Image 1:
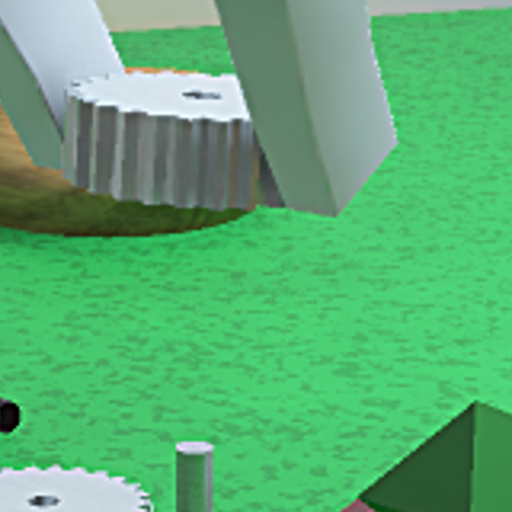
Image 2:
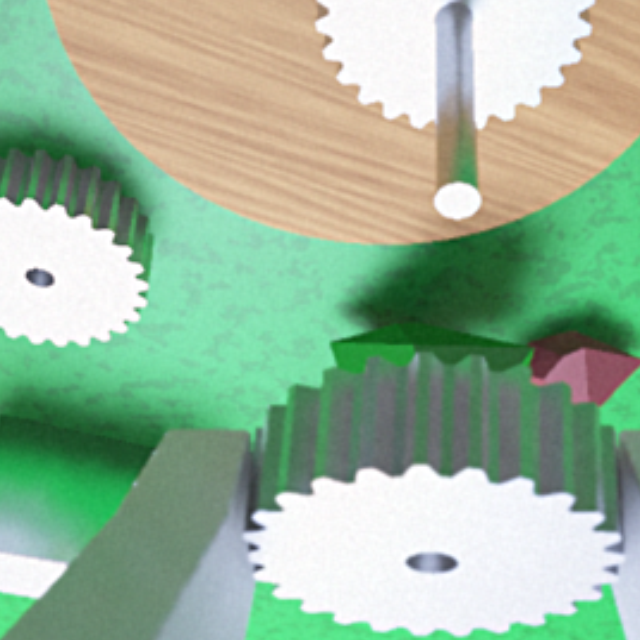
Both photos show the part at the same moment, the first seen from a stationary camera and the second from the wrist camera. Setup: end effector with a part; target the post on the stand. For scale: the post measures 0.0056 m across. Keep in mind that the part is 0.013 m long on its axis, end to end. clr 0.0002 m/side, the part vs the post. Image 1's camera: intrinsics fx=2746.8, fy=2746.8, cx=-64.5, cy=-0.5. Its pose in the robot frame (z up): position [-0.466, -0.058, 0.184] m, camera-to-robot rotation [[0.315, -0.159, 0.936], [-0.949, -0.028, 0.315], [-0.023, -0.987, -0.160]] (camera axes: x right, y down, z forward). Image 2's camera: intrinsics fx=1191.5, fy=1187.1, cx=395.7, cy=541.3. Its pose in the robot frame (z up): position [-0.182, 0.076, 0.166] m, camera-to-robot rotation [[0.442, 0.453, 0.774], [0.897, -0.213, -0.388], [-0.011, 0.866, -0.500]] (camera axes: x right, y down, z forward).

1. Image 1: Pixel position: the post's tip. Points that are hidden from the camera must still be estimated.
(194, 447)
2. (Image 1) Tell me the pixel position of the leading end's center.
(196, 180)
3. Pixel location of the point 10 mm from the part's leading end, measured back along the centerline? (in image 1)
(200, 113)
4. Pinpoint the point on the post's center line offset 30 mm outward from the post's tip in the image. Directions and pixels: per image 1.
(192, 252)
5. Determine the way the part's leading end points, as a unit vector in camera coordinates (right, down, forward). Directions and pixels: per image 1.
[-0.04, 0.99, 0.14]
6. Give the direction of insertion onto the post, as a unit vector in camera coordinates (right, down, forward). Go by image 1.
[0.02, 0.99, 0.16]
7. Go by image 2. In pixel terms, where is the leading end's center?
(435, 459)
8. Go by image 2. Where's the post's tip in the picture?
(457, 201)
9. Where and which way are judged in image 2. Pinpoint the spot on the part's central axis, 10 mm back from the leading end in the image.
(432, 540)
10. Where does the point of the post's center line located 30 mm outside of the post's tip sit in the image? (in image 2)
(461, 387)
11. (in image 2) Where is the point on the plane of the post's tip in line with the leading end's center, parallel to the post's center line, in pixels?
(433, 185)
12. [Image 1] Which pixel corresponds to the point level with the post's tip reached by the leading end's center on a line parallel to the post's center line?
(199, 455)
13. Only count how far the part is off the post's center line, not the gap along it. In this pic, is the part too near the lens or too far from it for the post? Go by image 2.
Too near
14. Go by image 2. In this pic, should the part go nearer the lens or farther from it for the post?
Farther
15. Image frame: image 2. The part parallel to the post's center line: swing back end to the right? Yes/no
yes
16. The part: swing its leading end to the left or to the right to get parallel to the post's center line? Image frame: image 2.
left
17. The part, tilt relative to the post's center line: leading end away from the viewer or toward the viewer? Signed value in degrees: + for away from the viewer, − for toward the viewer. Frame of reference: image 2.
-3
